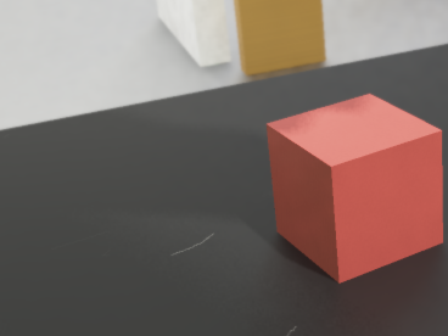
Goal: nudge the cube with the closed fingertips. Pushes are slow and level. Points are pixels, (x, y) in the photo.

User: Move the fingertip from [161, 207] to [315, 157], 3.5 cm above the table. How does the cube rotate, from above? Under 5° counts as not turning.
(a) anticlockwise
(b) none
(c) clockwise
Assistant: b
